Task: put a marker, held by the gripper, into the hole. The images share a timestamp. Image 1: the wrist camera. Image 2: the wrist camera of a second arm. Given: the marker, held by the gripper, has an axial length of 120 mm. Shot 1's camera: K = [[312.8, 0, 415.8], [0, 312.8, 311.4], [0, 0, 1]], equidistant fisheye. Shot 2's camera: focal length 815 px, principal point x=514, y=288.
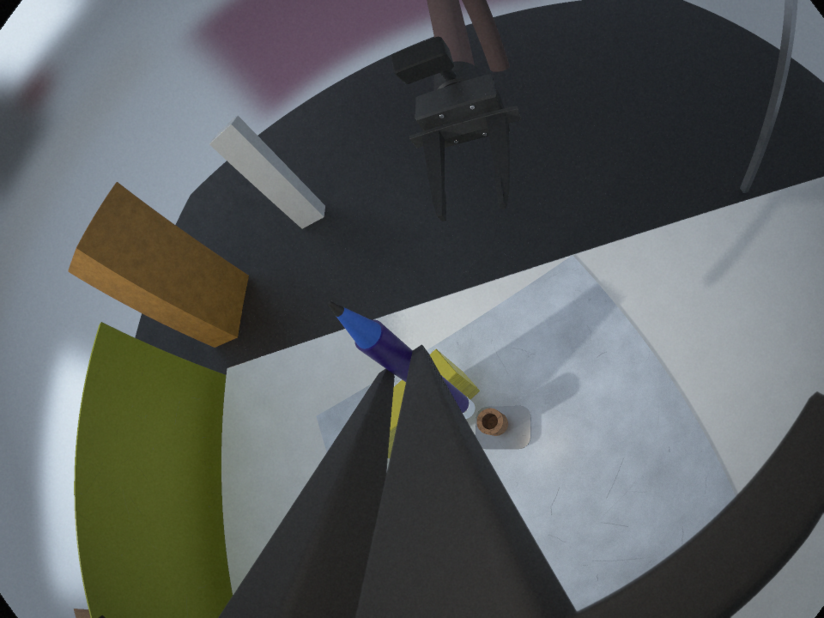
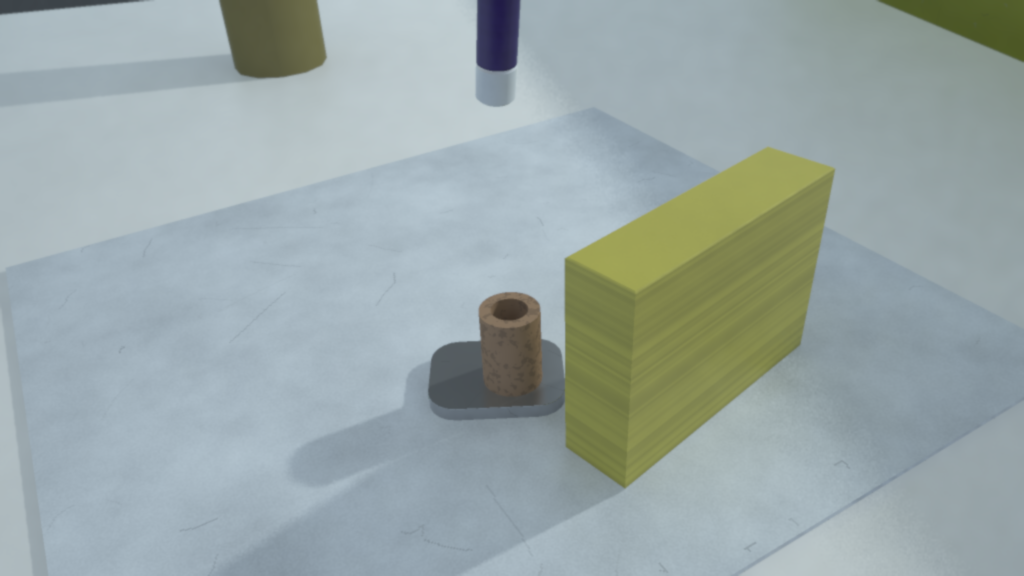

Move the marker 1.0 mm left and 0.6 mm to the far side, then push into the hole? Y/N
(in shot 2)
No. That move goes the wrong way. Swing the marker's rear end 5° left and 8° to the far side, pivoting on its leading end. Move the marker 1.0 mm right and 0.6 mm to the far side. Then push it straight in.
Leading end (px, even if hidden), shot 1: x=465, y=409
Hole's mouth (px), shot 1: x=489, y=421
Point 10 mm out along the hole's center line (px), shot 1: x=487, y=420
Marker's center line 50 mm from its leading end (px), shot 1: x=429, y=382
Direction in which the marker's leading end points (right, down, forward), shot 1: [0.47, 0.51, 0.72]
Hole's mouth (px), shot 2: x=509, y=309
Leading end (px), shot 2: x=495, y=98
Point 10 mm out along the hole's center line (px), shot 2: x=508, y=286
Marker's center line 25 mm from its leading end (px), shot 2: x=498, y=19
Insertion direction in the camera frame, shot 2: [0.04, 0.83, 0.56]
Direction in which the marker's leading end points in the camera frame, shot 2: [-0.05, 0.75, 0.66]
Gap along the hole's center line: 79.4 mm
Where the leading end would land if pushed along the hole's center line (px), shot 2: x=506, y=310
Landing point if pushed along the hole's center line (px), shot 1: x=490, y=420
